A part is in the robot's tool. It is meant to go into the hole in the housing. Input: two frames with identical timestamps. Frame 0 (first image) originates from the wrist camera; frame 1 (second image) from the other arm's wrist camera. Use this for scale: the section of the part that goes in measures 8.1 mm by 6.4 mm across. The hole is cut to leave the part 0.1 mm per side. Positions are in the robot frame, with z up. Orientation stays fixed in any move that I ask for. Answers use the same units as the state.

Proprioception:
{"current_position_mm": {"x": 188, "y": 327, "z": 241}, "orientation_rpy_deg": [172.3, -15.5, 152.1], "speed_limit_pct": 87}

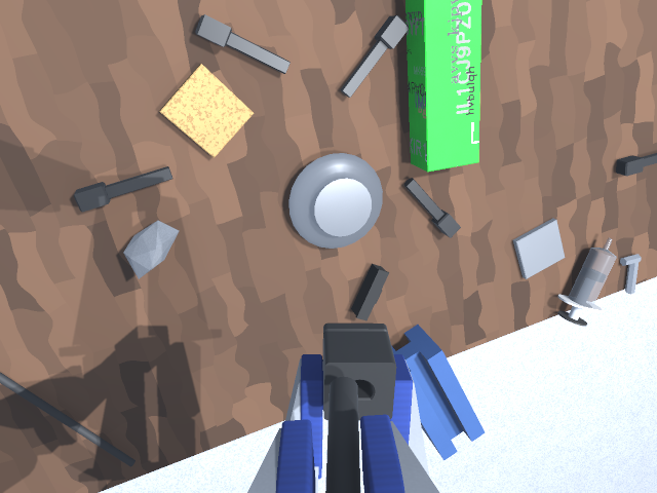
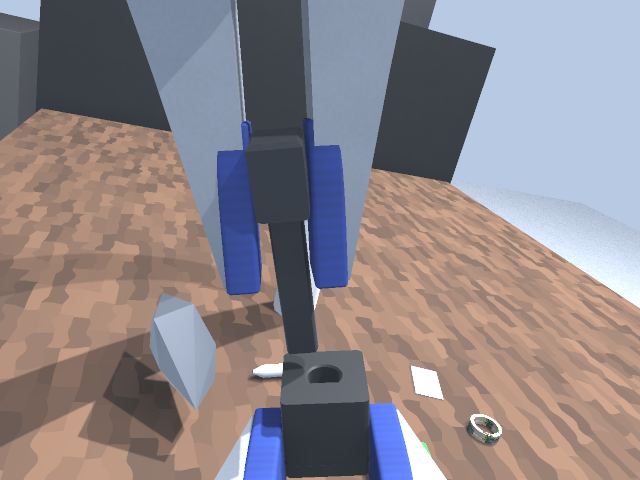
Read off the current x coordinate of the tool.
188

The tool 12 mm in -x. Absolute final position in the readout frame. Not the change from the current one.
{"x": 176, "y": 327, "z": 241}
